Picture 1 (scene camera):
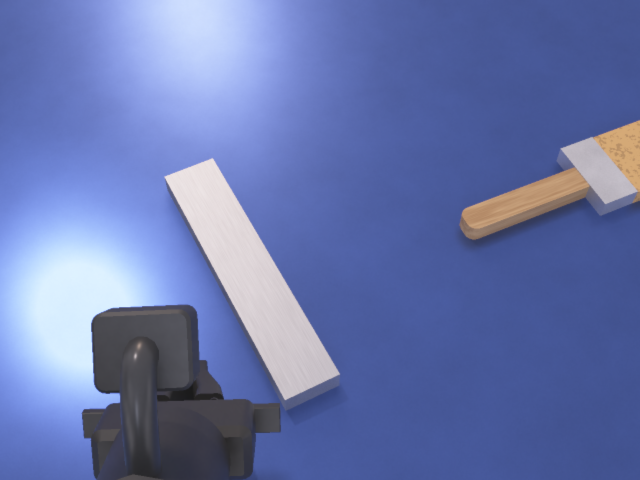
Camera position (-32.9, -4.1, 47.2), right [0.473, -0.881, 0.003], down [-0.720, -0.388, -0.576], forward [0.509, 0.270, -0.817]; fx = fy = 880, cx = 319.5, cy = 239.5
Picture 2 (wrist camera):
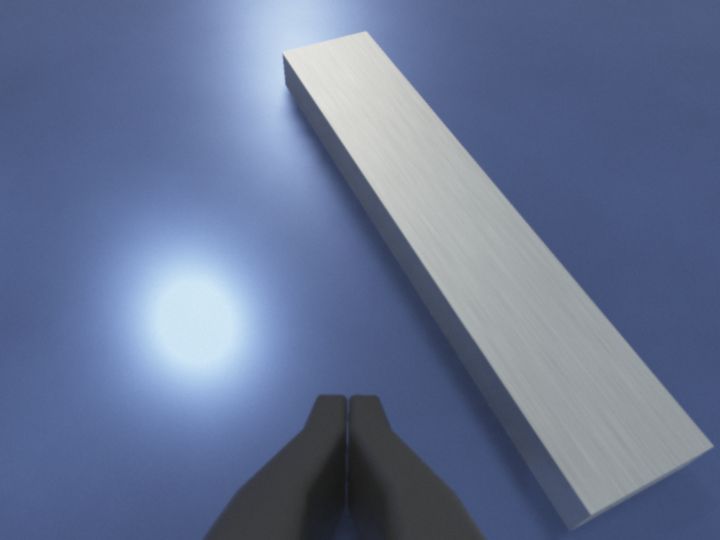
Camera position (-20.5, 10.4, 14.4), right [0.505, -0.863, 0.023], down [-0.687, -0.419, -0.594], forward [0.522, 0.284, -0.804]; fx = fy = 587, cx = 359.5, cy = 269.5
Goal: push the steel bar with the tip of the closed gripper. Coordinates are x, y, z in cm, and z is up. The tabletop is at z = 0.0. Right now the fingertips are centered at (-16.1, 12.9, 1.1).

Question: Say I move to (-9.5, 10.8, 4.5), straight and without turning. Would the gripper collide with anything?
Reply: No.

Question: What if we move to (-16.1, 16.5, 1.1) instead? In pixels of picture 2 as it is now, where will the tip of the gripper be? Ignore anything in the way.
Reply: (223, 363)
